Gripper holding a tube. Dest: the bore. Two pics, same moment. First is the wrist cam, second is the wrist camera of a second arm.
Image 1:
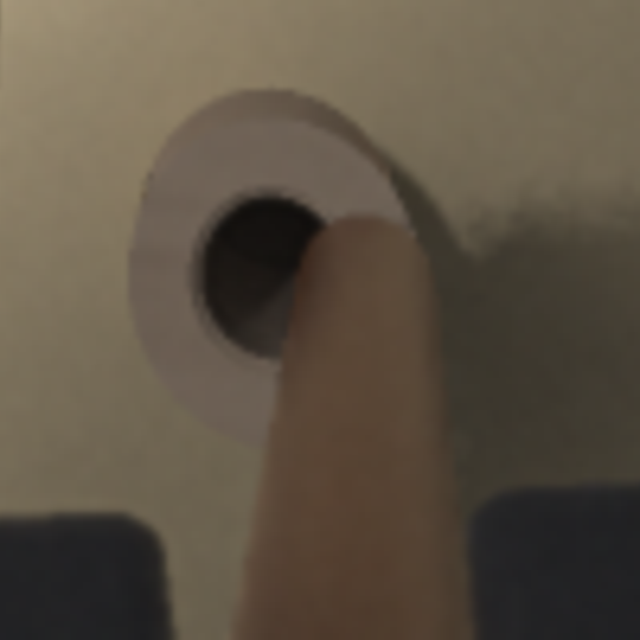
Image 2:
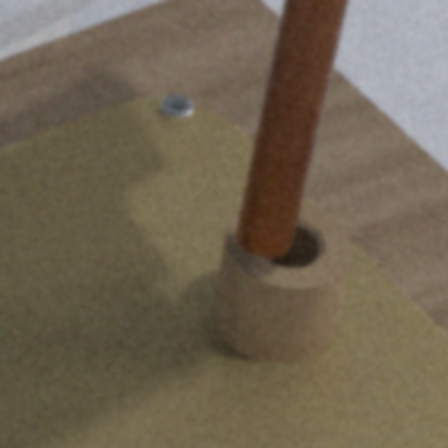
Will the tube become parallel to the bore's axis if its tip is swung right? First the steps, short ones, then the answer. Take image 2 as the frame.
Tip at (263, 237)
30 mm back along its center line: (309, 31)
If it were straight, that would be at (296, 36)
The difference has a component of 11.7 px right
At about 9.41 px/mm, that's 11.7 / 9.41 = 1.2 mm
Its back end leans asin(1.2 / 30) = 2° that way, so its tip points left
So: yes

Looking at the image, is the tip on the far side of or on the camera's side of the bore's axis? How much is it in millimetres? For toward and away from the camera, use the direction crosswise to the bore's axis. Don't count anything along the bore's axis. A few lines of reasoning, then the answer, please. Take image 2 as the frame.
Tip at (263, 237), bore at (288, 242)
Gap along the axis ≈ 3.4 mm
Pushed straight in, it lands at (260, 258)
Its miss has a component of 20.7 px towards the camera
Scale that way ≈ 5.95 px/mm
Offset = 20.7 / 5.95 = 3.5 mm
So: 3.5 mm to the camera's side

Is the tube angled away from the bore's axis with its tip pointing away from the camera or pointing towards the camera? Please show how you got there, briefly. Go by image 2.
If it were straight, the tube would be seen about 46° from end-on
It's seen about 49° from end-on
Its back end leans 49 - 46 = 3° away from the camera, so its tip points towards the camera
So: towards

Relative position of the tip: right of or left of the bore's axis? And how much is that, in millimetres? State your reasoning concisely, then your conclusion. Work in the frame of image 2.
Tip at (263, 237), bore at (288, 242)
Gap along the axis ≈ 3.4 mm
Pushed straight in, it lands at (260, 258)
Its miss has a component of 25.2 px left
Scale that way ≈ 8.59 px/mm
Offset = 25.2 / 8.59 = 2.9 mm
So: 2.9 mm left
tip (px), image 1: (367, 289)
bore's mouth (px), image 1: (274, 279)
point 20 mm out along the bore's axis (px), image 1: (279, 375)
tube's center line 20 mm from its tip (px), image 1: (363, 390)
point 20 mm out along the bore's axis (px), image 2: (311, 114)
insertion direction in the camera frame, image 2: [-0.06, 0.75, 0.66]
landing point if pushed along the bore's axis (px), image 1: (363, 275)

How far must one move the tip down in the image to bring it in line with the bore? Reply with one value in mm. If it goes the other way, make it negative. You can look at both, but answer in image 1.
0.2
